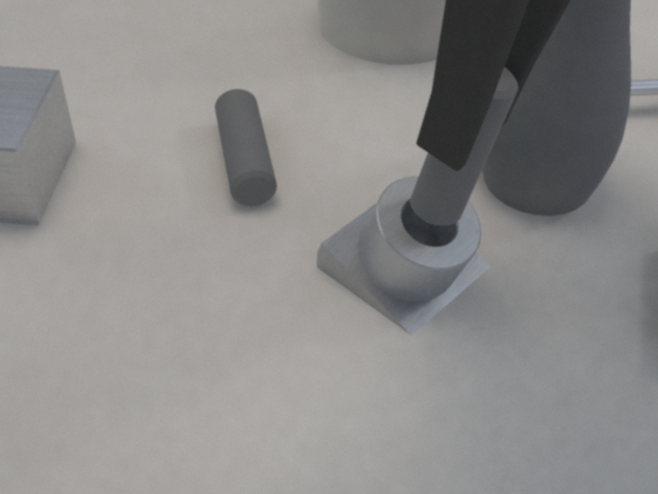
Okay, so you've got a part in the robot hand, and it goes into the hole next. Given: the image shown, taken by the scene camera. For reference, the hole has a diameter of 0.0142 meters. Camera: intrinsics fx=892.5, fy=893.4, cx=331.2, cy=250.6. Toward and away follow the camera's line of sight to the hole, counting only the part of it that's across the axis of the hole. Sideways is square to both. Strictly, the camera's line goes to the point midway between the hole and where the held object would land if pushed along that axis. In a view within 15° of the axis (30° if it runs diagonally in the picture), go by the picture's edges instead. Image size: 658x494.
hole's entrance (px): (429, 220)
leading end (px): (434, 209)
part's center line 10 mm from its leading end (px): (447, 179)
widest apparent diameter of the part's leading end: 44 px
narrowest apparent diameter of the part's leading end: 28 px
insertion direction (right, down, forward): [-0.25, 0.50, 0.83]
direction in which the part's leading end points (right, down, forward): [-0.21, 0.67, 0.71]
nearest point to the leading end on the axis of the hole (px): (433, 214)
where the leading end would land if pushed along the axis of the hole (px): (430, 216)

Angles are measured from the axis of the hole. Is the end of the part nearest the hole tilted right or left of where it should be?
right

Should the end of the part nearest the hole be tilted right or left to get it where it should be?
left

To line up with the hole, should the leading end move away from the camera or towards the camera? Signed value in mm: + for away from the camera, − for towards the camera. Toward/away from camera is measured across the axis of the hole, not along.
-1

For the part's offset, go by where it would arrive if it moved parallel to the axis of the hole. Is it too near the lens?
No

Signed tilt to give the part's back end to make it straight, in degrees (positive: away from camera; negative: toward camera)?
-10°

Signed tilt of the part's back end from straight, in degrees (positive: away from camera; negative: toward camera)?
+10°
